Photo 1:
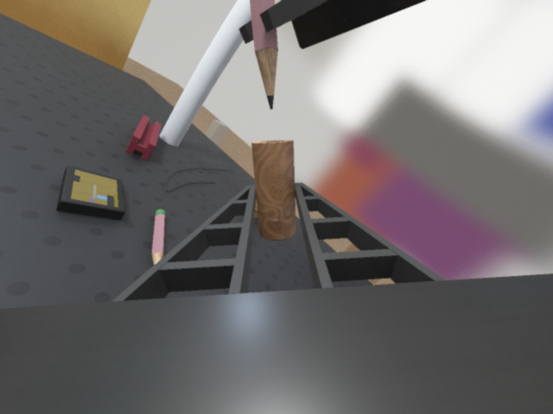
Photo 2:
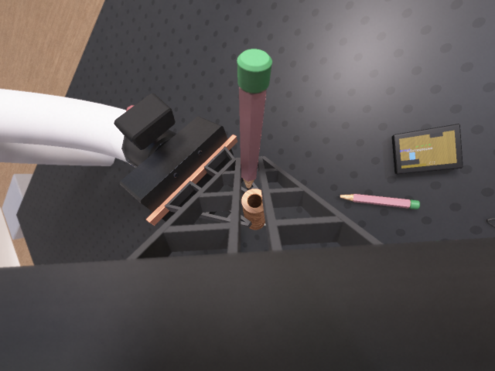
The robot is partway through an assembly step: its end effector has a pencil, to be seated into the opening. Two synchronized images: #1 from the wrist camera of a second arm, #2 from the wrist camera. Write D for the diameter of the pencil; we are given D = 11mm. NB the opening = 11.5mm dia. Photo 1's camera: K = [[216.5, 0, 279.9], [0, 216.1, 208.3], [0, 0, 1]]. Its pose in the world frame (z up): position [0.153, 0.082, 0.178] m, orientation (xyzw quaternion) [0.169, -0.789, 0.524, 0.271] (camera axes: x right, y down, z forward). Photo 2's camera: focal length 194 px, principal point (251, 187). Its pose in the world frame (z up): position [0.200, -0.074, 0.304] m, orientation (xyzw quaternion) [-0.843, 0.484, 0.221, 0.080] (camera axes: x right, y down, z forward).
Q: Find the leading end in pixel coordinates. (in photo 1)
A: (271, 109)
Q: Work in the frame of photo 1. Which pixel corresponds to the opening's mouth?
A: (272, 141)
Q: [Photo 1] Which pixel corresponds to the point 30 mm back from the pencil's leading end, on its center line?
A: (264, 28)
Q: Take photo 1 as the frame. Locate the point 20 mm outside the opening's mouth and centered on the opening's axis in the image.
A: (269, 96)
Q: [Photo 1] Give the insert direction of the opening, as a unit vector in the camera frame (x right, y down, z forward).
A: [0.05, 0.94, 0.35]
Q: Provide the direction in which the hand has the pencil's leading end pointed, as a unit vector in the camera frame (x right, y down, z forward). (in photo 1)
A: [0.08, 0.95, 0.30]
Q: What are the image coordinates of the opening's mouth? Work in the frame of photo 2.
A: (254, 200)
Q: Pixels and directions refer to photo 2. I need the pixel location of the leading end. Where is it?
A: (248, 189)
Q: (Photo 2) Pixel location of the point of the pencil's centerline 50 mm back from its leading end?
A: (250, 145)
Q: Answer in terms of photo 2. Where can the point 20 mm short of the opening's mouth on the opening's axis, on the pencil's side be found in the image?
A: (254, 189)
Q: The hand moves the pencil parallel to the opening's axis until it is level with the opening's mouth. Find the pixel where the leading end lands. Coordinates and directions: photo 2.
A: (249, 197)
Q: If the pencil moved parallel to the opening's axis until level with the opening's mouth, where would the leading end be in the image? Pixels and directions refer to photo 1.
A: (273, 142)
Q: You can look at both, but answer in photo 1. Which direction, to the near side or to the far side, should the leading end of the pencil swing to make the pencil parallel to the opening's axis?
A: Far side
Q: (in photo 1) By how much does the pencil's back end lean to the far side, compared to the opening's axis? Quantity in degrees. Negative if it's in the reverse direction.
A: 3
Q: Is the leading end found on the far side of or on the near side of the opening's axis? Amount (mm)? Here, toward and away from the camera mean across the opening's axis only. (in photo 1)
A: Near side, 5.5 mm
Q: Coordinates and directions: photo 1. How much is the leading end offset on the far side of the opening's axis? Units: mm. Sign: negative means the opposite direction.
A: -5.5
